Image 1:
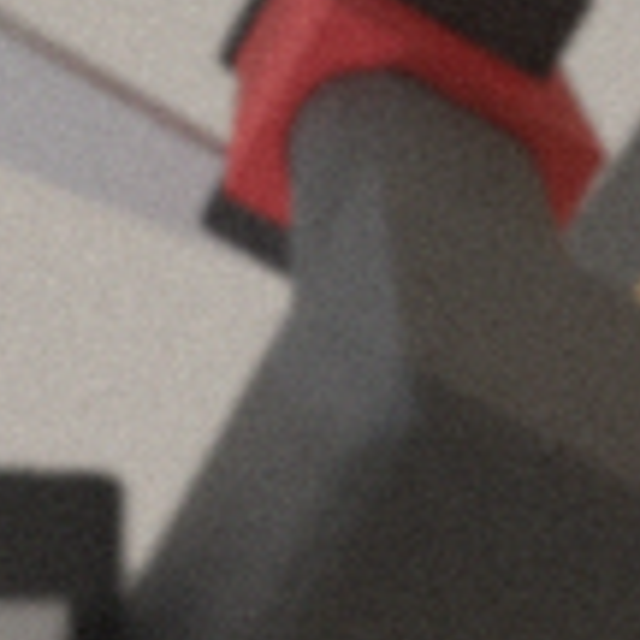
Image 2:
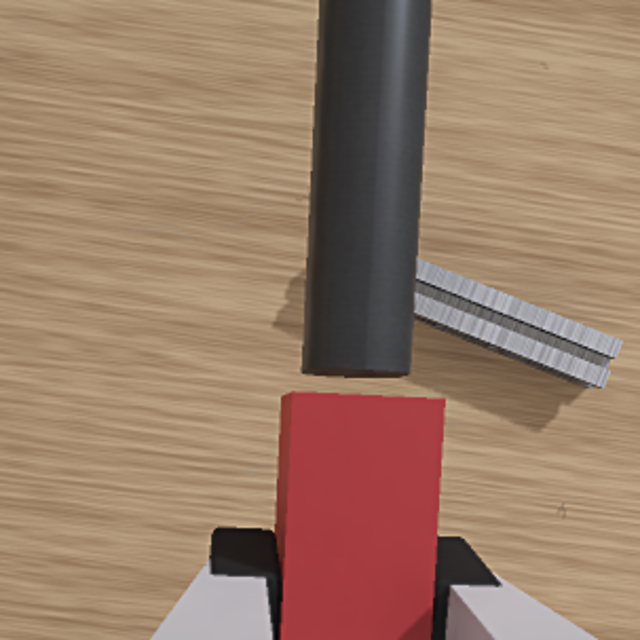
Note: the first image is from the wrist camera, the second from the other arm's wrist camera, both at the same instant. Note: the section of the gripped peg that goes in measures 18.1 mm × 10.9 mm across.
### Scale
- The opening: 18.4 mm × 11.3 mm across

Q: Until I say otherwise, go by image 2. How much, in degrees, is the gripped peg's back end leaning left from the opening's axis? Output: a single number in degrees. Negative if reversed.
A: 0

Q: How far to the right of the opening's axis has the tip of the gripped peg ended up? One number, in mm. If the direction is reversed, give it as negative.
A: -0.3

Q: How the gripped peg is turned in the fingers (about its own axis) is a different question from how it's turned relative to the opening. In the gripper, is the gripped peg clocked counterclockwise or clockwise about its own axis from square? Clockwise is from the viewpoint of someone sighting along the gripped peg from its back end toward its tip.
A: clockwise

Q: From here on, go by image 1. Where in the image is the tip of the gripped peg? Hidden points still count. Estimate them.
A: [416, 176]

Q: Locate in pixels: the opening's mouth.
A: [417, 174]

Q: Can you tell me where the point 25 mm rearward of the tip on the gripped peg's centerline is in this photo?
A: [434, 266]

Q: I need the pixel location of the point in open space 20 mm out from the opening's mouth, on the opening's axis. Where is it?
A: [430, 243]

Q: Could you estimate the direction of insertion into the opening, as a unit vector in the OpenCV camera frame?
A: [0.00, -0.31, 0.95]

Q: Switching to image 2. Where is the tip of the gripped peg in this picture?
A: [354, 373]

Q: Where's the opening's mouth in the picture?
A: [355, 397]

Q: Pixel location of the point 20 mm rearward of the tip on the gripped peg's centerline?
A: [364, 183]

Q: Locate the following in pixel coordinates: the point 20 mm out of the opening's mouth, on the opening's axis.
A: [365, 208]

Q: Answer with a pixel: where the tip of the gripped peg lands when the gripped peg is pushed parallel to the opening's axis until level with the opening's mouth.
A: [352, 397]

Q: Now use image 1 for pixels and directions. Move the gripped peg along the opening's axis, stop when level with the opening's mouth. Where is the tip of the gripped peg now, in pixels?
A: [415, 168]

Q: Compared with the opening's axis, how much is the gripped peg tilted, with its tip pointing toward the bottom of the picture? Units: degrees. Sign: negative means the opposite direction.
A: 0
